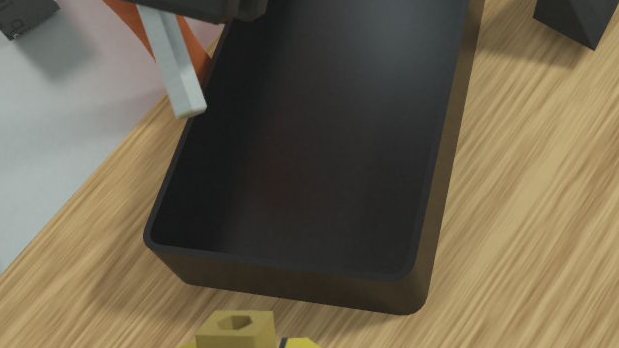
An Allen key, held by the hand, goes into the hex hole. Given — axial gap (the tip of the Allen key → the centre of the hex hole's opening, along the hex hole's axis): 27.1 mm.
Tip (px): (192, 114)
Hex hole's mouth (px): (234, 322)
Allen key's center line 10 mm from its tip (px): (164, 34)
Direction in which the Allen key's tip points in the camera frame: [0.32, 0.95, 0.03]
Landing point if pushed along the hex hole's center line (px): (218, 324)
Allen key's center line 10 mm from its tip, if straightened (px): (181, 27)
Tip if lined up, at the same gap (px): (209, 112)
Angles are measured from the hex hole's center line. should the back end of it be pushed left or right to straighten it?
right
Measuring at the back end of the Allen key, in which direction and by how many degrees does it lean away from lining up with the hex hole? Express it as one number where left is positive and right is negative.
+12°
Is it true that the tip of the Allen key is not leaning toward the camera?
No
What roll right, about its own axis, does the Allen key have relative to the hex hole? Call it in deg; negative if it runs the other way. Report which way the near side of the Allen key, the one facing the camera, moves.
0
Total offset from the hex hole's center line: 2.0 mm
